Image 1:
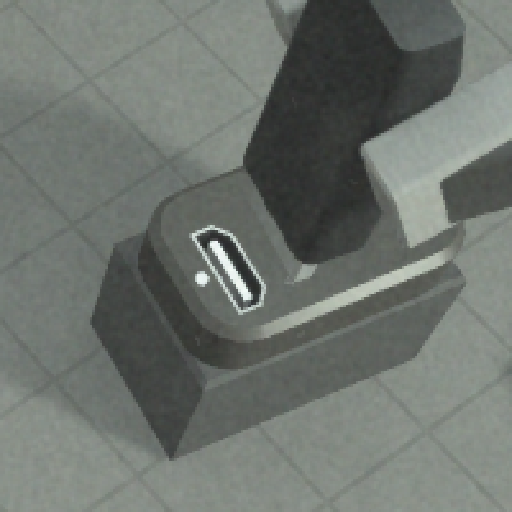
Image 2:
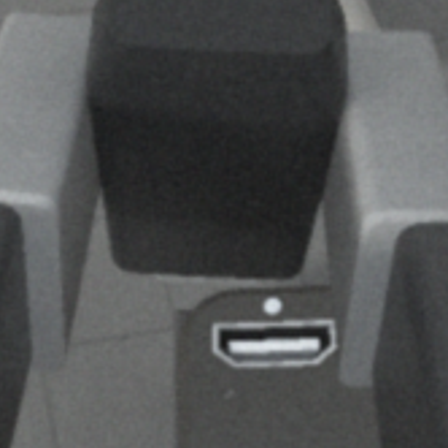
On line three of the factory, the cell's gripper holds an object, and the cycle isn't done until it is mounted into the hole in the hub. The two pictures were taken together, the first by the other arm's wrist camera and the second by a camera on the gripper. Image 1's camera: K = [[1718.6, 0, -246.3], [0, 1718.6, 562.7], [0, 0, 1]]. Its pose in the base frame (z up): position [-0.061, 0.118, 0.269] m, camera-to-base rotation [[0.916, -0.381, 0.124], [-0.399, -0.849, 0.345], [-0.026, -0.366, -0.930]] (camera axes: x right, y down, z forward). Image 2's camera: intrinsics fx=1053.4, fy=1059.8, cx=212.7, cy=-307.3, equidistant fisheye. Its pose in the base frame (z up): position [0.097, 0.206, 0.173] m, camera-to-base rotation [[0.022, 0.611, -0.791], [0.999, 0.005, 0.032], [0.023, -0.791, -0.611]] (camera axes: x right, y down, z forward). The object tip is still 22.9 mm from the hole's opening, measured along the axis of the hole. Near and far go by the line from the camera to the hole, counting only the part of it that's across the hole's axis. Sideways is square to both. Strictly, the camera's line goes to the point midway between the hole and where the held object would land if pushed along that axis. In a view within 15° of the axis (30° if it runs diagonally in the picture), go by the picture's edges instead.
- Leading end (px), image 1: (285, 237)
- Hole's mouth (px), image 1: (231, 267)
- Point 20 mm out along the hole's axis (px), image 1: (264, 193)
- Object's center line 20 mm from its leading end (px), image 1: (326, 152)
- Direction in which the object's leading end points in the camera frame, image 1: [0.03, 0.37, 0.93]
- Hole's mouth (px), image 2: (274, 344)
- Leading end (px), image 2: (207, 264)
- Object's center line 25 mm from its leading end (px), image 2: (212, 165)
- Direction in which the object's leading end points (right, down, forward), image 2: [-0.02, 0.79, 0.61]
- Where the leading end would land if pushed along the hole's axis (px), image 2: (204, 327)
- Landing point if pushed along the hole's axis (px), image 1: (245, 319)
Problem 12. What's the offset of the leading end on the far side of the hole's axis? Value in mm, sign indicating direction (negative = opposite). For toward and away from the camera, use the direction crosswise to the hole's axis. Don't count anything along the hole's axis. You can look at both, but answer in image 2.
1.0
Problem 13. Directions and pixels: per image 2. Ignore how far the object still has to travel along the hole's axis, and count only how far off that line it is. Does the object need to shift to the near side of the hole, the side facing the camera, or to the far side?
near
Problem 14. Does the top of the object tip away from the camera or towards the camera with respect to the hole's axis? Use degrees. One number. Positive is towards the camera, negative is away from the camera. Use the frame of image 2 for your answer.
0
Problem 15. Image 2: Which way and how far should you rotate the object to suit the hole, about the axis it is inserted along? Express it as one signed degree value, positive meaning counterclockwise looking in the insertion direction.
+4°
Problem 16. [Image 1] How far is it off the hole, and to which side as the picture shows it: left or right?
5.2 mm to the right
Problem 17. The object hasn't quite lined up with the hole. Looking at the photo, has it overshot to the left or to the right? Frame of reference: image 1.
It has overshot to the right.
